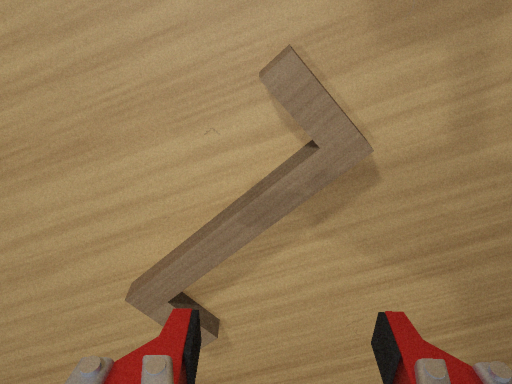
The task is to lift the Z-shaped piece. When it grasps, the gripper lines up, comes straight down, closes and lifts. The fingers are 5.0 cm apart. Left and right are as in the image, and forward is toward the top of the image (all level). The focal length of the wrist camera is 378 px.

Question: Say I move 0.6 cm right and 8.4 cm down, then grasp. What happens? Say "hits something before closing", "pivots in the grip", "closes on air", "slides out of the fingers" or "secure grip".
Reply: secure grip

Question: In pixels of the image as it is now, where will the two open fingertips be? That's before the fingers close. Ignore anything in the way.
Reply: (236, 185) and (340, 187)

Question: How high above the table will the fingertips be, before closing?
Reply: 0.8 cm

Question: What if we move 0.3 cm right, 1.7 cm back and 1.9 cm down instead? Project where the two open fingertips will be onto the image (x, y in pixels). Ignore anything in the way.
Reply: (220, 316) and (361, 318)

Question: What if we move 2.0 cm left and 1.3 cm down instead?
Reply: (143, 292) and (300, 294)

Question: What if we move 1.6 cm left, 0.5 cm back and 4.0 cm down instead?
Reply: (174, 250) and (303, 252)

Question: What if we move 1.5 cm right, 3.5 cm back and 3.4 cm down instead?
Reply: (253, 317) and (374, 319)
